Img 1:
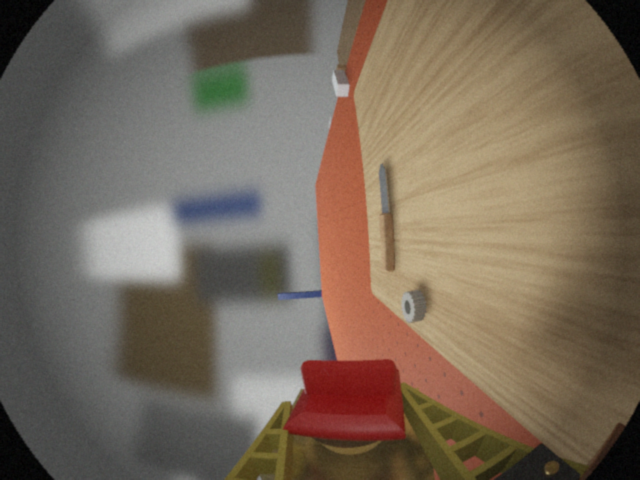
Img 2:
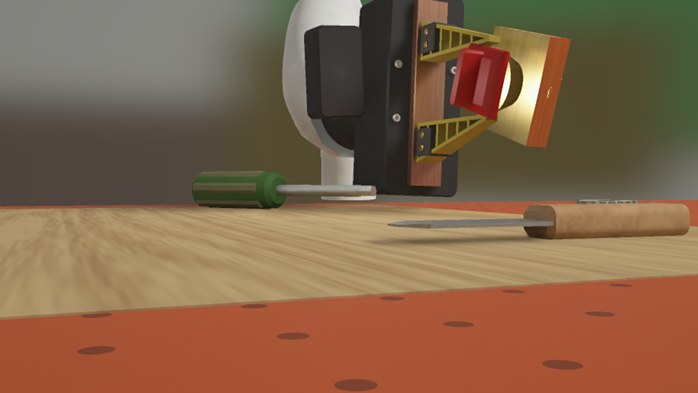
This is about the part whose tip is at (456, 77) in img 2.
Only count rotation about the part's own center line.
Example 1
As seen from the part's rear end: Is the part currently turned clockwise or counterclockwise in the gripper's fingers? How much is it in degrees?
17.1° counterclockwise

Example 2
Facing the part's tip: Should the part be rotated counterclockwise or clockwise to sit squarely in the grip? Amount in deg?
17.1° counterclockwise

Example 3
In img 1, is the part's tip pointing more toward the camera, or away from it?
Toward
